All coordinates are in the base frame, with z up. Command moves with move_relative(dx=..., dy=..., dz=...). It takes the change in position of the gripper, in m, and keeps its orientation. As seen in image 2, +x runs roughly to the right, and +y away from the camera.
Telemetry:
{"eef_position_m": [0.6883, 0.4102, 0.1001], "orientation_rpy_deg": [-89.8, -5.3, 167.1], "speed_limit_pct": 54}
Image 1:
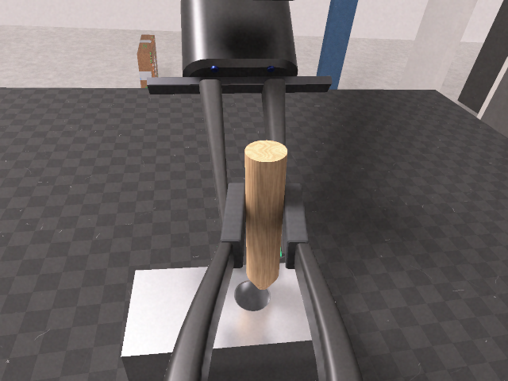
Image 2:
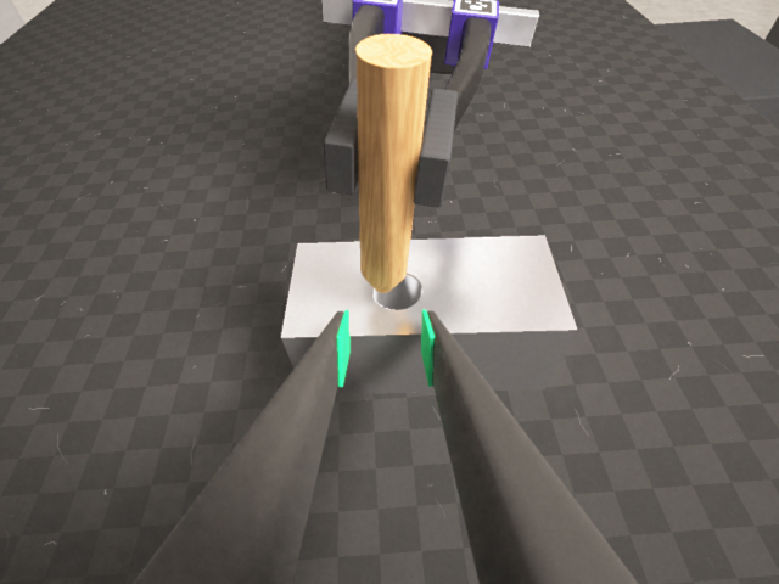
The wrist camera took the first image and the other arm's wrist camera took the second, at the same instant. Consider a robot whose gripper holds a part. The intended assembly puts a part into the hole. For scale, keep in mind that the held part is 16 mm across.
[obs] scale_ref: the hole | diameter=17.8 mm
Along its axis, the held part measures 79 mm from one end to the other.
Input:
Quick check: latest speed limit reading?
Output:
54%

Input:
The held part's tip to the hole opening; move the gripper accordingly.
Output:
move_relative(dx=0.0052, dy=0.0020, dz=-0.0051)
